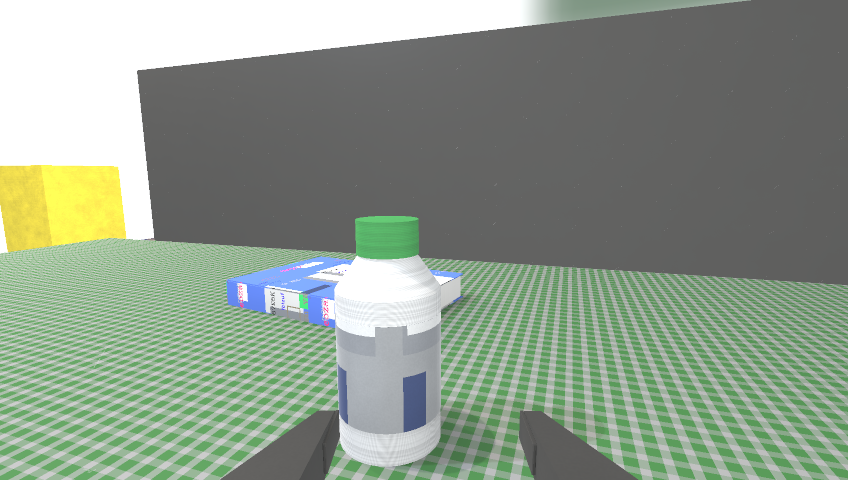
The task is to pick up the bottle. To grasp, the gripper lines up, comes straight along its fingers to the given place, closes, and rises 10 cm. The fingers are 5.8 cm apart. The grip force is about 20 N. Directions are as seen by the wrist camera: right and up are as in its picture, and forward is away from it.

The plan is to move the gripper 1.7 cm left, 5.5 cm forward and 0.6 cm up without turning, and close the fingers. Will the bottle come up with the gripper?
Yes

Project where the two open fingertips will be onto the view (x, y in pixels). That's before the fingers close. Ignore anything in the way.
[326, 356] and [453, 356]

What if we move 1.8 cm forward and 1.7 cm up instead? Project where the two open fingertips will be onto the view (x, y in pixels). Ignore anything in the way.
[349, 356] and [507, 356]

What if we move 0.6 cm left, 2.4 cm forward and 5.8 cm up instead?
[336, 244] and [489, 244]
